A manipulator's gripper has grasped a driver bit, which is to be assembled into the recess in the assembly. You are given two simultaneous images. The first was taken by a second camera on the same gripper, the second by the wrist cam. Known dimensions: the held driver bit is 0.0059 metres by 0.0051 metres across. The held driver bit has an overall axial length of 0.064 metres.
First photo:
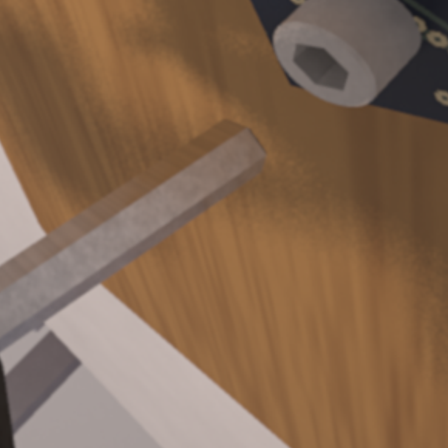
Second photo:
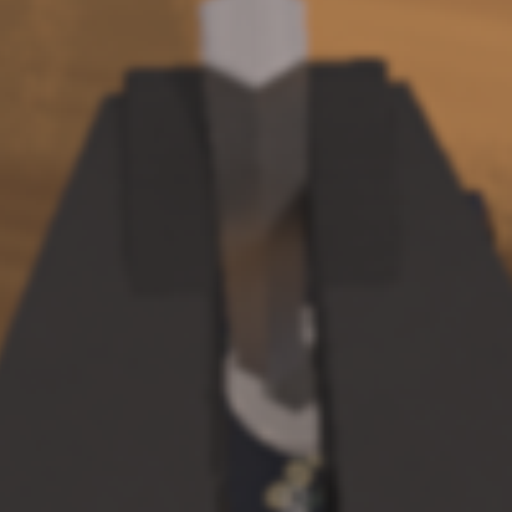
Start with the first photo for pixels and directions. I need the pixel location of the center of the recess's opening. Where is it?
(319, 66)
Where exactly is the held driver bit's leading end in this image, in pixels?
(245, 143)
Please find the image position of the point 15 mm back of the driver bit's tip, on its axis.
(126, 223)
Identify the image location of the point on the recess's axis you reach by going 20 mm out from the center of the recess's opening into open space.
(193, 195)
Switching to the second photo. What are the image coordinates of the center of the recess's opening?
(294, 373)
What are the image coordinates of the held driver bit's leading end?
(268, 347)
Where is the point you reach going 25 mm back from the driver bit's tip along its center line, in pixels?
(263, 251)
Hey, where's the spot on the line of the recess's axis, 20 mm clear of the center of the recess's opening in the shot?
(252, 329)
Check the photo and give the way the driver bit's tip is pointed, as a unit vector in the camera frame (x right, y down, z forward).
[-0.02, 0.30, 0.95]
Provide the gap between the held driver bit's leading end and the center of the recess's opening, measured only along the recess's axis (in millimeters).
12.1
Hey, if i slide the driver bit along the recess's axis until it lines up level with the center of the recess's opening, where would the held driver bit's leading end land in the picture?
(293, 373)
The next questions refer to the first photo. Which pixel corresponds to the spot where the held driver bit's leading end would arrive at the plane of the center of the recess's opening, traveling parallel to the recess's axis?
(319, 67)
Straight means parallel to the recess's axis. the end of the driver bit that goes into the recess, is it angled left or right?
right
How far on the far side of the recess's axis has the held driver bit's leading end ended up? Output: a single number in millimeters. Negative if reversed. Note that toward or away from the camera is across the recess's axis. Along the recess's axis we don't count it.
0.1
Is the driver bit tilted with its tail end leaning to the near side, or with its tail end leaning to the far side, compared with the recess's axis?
near side
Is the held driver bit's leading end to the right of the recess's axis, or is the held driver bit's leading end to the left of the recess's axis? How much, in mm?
0.1 mm right
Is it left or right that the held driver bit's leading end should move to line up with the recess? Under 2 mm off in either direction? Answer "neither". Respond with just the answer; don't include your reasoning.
neither
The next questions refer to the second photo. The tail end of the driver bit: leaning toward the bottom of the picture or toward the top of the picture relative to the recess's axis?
up
